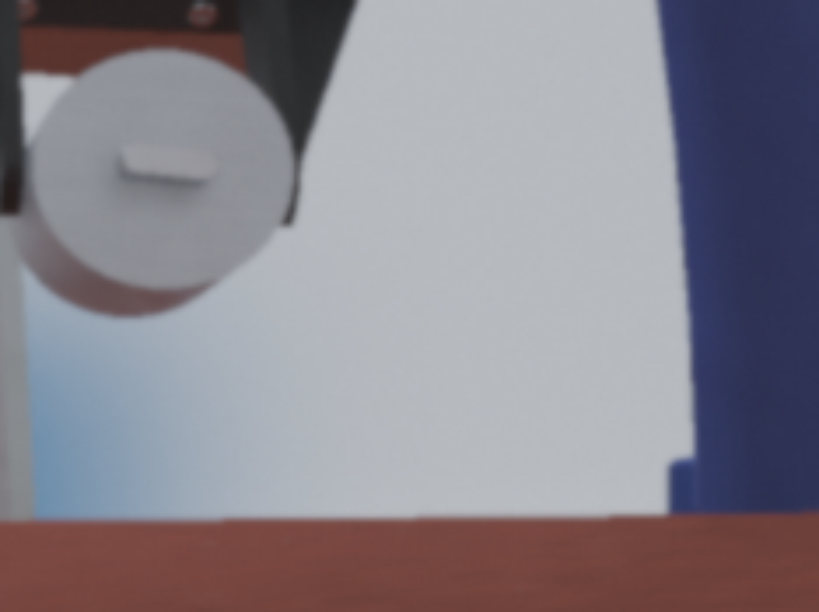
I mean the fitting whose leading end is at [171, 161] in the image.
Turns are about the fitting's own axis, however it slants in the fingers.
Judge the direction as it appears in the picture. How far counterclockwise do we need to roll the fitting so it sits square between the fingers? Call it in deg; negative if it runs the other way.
+4
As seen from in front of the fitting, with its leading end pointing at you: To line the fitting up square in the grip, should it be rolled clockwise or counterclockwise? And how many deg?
counterclockwise, 4°
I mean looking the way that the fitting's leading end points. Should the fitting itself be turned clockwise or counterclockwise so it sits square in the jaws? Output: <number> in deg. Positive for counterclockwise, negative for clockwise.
-4
